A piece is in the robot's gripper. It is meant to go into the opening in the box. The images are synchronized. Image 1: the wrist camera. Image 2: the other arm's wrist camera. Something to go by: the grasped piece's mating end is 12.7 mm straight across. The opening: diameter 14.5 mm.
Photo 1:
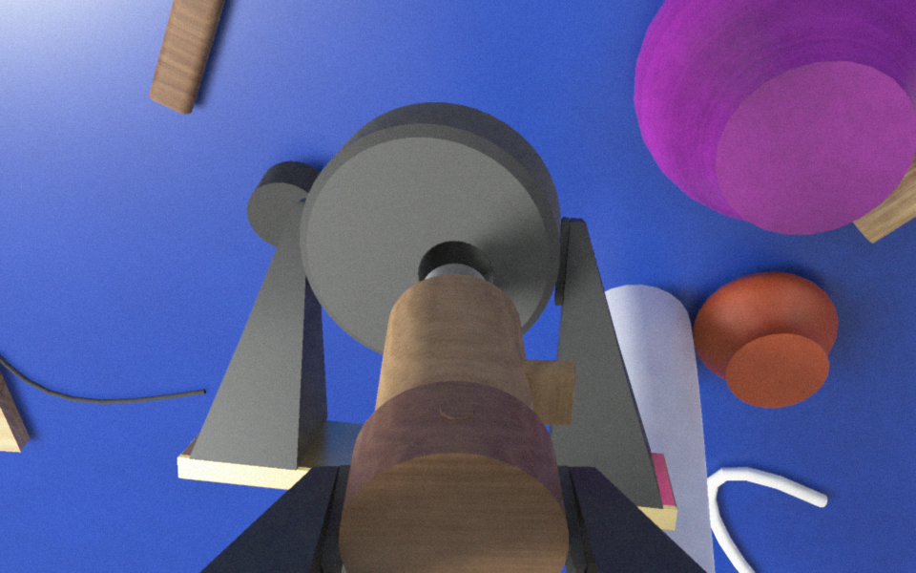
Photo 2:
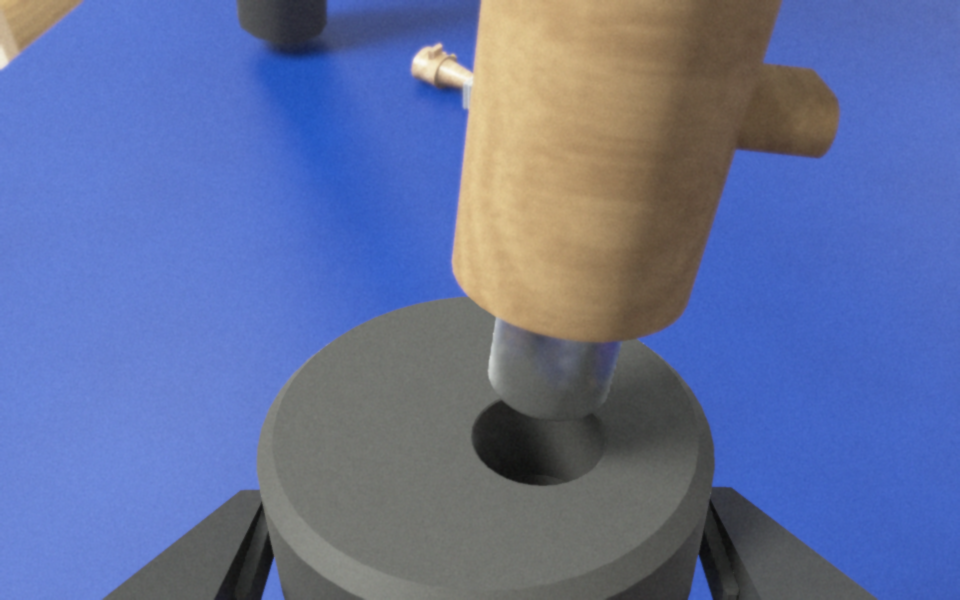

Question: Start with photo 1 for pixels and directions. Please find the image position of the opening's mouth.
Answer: (456, 276)

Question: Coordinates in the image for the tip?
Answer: (454, 293)

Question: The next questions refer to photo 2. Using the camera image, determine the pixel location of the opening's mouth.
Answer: (539, 435)

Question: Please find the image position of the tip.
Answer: (547, 380)

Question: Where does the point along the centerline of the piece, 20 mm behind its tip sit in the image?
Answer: (582, 214)

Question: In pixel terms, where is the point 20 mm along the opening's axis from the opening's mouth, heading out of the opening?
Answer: (545, 282)

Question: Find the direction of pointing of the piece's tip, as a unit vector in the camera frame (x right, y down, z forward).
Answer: [-0.11, 0.81, 0.58]

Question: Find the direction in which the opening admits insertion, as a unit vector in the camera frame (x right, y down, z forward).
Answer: [0.01, 0.82, 0.57]

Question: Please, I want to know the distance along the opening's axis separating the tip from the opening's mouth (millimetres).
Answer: 7.6 mm

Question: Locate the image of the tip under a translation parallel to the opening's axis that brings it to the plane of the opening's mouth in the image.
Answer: (545, 434)

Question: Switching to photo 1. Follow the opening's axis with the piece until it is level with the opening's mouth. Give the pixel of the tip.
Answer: (459, 276)

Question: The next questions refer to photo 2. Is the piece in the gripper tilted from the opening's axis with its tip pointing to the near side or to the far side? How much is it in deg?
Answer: far side, 0.1°

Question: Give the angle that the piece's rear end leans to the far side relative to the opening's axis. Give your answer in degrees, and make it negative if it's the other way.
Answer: -0.1

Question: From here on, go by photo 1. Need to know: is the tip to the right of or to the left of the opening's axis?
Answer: right

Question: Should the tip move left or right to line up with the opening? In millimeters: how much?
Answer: left, 0.6 mm
